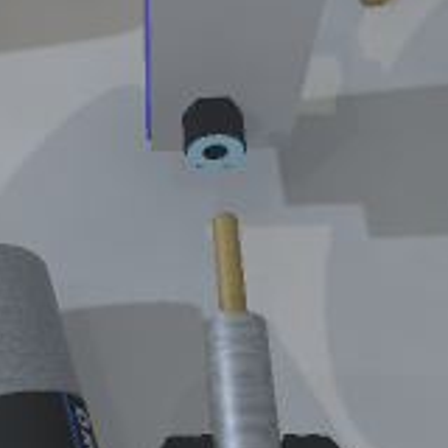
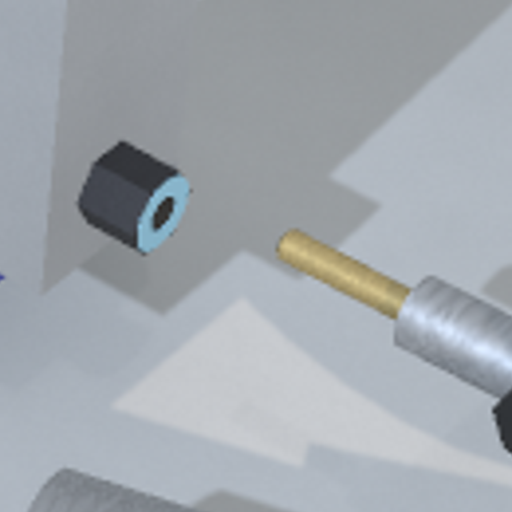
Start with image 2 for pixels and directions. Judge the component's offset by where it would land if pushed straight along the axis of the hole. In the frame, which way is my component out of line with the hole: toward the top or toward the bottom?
top
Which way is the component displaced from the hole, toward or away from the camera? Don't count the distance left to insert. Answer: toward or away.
toward
